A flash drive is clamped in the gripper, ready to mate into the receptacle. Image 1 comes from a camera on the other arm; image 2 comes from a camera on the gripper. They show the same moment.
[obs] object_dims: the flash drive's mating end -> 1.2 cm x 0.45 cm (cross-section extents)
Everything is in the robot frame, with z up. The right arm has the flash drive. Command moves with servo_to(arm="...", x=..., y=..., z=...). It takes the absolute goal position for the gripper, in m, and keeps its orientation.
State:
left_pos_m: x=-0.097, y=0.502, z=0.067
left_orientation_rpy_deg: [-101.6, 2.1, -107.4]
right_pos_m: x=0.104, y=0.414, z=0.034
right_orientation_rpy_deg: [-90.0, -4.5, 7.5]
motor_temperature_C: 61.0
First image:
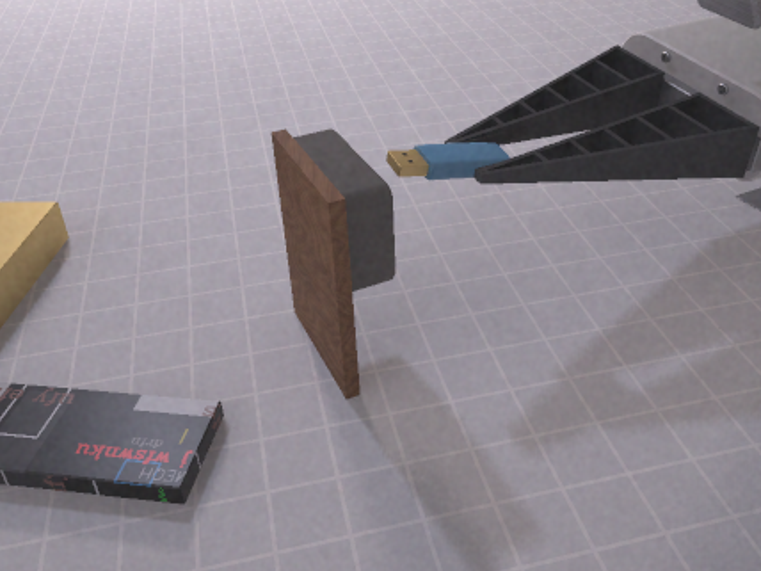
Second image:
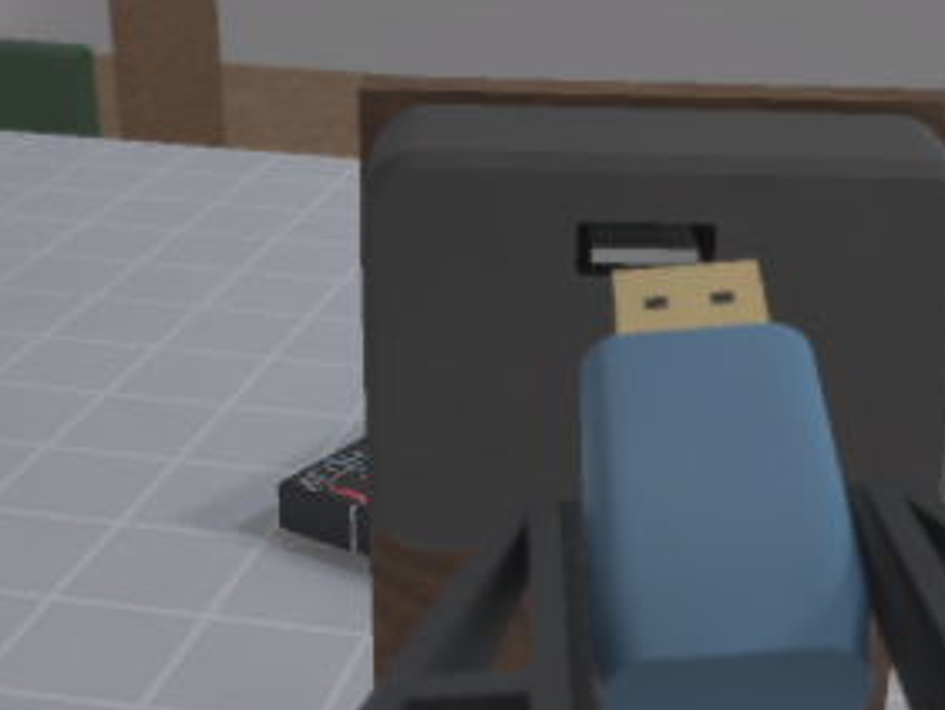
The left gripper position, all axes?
x=-0.097, y=0.502, z=0.067
